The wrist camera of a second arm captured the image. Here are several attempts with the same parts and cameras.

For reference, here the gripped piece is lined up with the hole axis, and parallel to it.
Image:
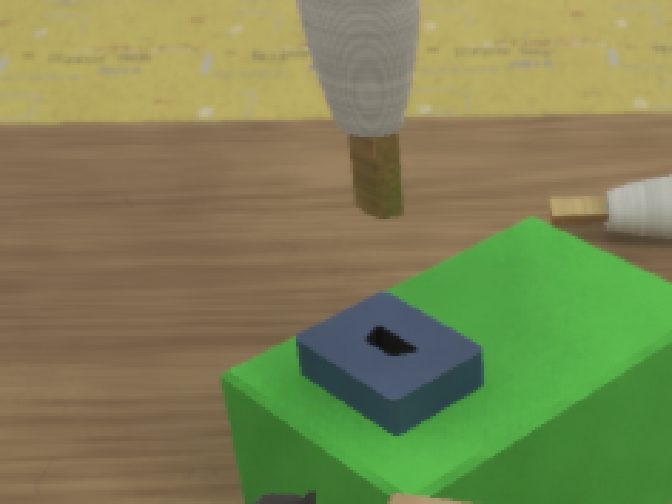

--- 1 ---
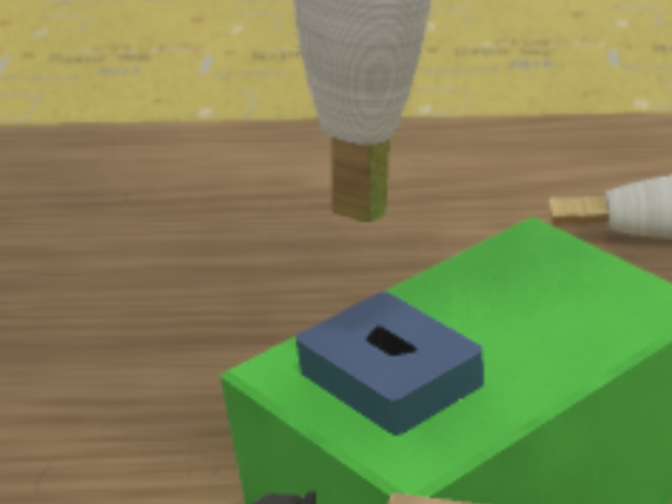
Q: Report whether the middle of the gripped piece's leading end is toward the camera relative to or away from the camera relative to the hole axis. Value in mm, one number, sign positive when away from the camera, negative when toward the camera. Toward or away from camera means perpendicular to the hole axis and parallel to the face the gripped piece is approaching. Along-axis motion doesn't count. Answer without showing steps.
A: 0.6

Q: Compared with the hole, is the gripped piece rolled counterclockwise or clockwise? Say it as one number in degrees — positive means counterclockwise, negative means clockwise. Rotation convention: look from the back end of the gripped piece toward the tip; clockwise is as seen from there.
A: 24

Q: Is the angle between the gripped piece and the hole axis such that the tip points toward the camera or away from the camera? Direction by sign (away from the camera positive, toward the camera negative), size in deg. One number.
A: 3

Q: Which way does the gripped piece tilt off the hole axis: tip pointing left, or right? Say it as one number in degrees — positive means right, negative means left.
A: -7
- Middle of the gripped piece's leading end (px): (354, 212)
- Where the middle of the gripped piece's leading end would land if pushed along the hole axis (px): (367, 342)

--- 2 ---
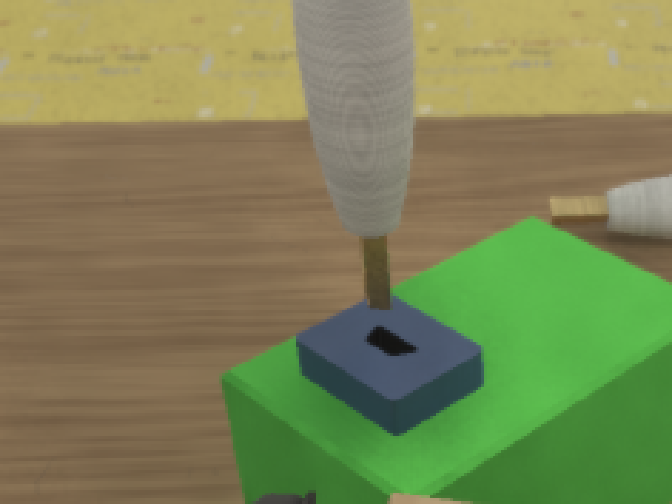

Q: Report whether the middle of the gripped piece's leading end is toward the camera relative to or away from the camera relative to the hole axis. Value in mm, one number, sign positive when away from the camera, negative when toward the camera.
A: 2.8

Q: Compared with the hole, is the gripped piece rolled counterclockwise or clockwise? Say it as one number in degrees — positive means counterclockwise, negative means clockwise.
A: -32

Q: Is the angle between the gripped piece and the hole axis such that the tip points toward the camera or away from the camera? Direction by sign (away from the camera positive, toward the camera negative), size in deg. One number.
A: 0

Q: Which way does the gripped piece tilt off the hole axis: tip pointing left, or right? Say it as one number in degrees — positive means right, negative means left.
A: 0
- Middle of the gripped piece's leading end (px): (377, 297)
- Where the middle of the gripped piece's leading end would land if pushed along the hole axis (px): (380, 332)

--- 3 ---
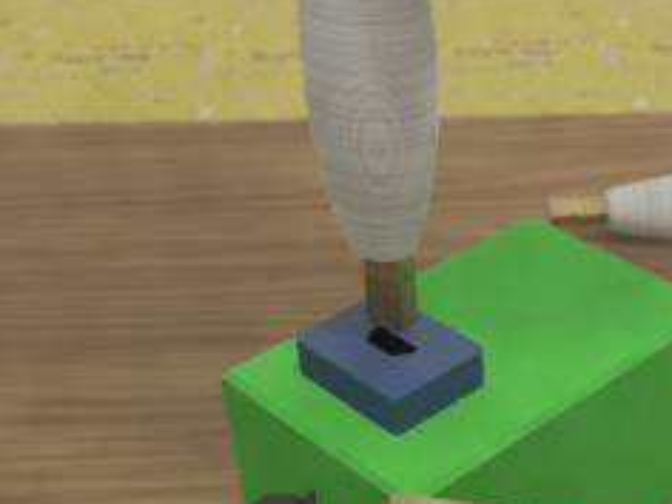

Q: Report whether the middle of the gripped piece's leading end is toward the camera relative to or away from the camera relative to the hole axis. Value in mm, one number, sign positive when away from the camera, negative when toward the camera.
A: 1.6

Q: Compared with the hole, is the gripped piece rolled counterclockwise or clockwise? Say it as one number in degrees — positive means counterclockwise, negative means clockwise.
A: 25

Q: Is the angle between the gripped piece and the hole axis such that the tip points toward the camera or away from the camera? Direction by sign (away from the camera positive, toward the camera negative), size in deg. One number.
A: 0

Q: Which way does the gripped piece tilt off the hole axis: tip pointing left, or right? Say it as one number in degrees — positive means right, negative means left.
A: -1
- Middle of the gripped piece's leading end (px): (389, 322)
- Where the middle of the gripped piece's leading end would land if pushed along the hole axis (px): (390, 336)

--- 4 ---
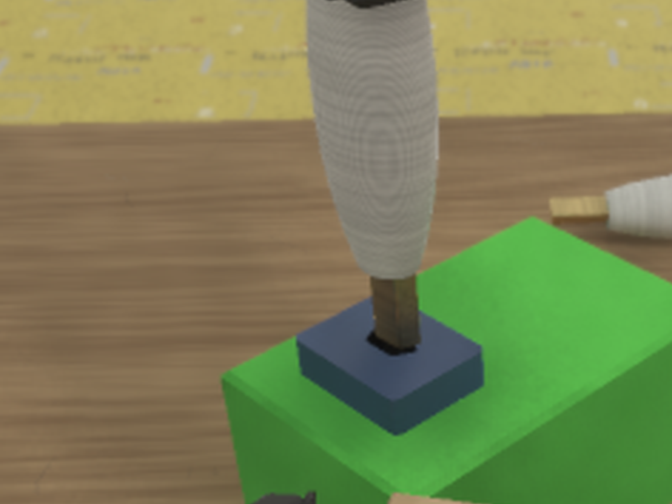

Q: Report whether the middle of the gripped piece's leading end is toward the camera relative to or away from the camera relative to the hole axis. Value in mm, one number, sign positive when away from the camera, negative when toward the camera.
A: 0.9

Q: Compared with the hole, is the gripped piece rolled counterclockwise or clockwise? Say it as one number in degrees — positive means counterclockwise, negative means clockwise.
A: 2

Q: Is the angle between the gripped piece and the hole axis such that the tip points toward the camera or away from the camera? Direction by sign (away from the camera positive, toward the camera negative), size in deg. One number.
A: 0

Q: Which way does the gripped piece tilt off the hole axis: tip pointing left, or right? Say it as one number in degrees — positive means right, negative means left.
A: 0
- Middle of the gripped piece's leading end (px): (395, 337)
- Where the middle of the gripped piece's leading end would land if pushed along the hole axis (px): (395, 338)

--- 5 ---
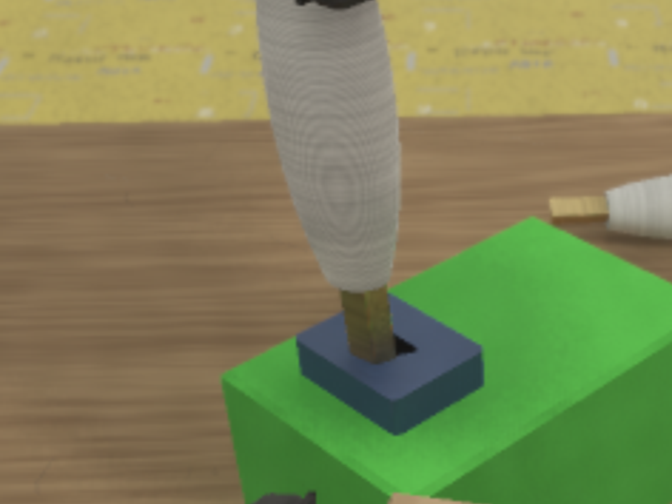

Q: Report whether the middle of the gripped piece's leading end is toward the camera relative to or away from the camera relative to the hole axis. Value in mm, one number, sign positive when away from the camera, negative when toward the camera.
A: -3.3

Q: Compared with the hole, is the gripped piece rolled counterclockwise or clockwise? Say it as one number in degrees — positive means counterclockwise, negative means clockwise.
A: 4

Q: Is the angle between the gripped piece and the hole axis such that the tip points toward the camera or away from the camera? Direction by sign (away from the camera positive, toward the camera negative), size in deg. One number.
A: -4

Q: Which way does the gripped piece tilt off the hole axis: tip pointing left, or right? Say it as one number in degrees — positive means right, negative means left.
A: 2
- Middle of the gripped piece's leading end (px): (370, 354)
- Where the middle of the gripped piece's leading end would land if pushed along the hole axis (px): (370, 357)

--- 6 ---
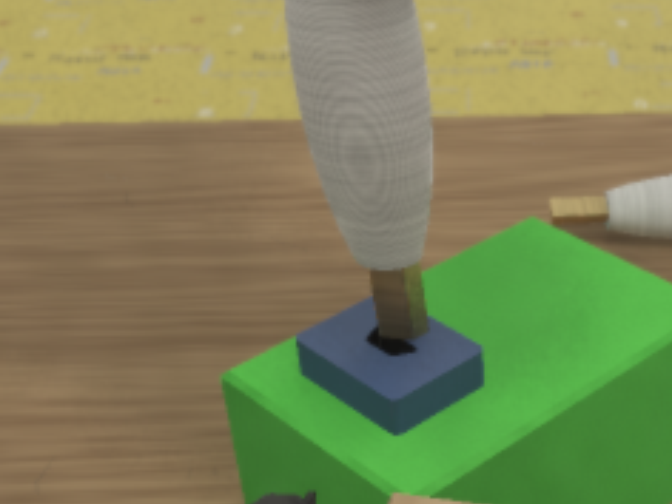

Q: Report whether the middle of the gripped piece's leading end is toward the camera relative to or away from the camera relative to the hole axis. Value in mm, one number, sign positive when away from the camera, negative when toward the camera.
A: 1.4

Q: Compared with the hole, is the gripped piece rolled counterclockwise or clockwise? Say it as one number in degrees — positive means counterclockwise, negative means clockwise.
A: 25

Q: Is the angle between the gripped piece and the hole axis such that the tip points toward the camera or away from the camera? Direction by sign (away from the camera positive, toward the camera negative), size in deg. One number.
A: -4

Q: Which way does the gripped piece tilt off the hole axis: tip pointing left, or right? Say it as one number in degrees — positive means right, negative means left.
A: 4
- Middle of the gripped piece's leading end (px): (400, 333)
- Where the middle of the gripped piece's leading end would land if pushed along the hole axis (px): (400, 336)

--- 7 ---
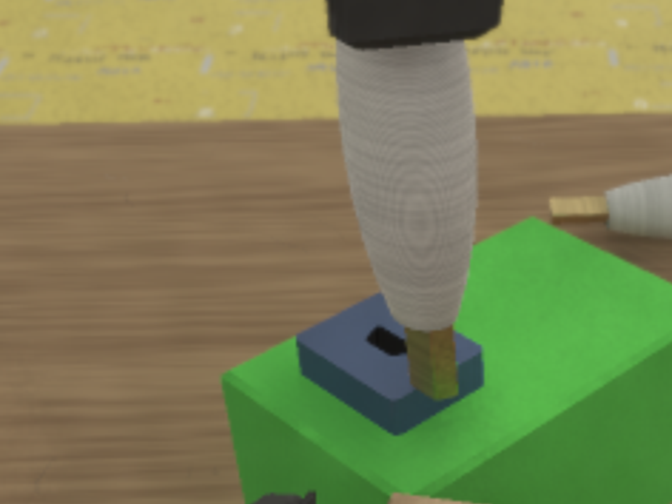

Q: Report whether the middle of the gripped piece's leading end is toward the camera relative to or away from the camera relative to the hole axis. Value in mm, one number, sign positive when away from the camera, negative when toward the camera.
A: -12.4

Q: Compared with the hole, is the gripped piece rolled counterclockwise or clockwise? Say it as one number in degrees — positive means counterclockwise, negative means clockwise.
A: 0

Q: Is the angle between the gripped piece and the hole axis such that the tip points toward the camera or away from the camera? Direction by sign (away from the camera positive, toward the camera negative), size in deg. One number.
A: 1

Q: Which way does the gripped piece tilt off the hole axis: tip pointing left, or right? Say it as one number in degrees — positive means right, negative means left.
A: 1
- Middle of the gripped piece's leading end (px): (431, 388)
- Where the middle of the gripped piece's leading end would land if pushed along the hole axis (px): (431, 390)
